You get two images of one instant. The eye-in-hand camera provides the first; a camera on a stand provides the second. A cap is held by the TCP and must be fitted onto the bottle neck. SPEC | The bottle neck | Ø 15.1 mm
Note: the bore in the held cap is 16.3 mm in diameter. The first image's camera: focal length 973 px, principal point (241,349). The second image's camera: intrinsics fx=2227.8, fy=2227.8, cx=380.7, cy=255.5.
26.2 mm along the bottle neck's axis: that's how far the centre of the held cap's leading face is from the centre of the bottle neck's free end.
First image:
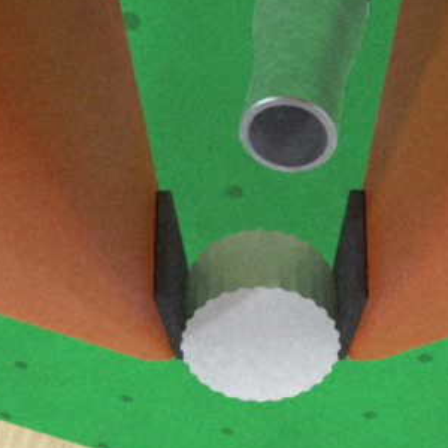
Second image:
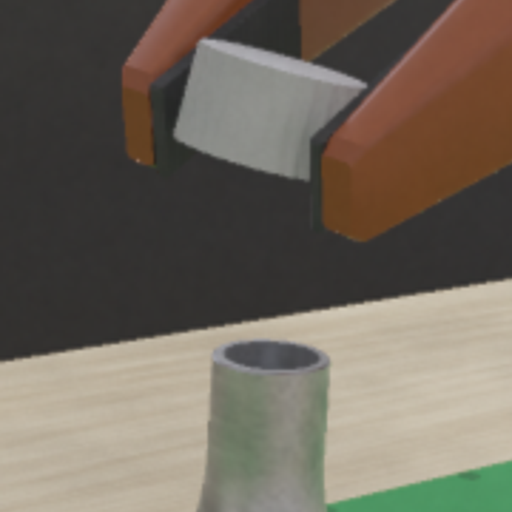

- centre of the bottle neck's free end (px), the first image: (287,137)
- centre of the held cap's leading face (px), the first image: (260,289)
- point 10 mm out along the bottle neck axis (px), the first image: (279,182)
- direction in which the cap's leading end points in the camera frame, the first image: [0.01, -0.69, 0.72]
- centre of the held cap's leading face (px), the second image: (258,157)
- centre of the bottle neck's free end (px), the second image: (271,355)
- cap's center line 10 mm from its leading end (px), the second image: (280,78)
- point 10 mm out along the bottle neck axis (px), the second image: (275,279)
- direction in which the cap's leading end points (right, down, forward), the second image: [-0.27, 0.95, 0.15]
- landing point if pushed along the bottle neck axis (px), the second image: (247,364)
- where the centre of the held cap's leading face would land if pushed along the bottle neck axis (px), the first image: (284,161)

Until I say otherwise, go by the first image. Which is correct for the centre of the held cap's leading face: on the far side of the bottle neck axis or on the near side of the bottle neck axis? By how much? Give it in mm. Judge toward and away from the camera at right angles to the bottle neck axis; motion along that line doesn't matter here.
far side, 5.2 mm

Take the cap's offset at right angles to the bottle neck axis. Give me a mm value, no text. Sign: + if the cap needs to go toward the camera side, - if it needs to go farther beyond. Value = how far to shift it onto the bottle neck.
5.2

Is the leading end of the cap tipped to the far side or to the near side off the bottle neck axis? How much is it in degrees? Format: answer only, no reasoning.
far side, 11 degrees

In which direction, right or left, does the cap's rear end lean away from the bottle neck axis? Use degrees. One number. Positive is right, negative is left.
7

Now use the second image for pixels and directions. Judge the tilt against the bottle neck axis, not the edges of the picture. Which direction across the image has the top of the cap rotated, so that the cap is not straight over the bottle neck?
Right

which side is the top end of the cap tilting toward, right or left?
right

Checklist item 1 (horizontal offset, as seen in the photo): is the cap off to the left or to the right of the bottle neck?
Left
